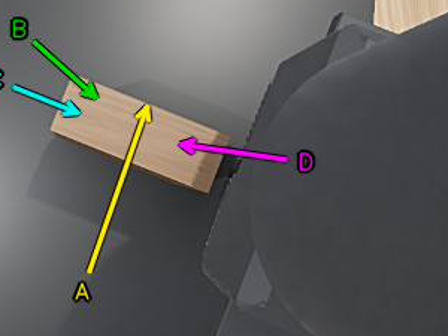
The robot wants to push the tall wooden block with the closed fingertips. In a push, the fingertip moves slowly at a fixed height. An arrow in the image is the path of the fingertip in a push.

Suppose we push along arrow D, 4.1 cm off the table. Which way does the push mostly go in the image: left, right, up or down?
left

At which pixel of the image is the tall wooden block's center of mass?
(133, 138)

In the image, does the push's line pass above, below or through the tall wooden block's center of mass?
Through it

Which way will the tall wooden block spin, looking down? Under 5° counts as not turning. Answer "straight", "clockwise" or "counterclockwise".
straight
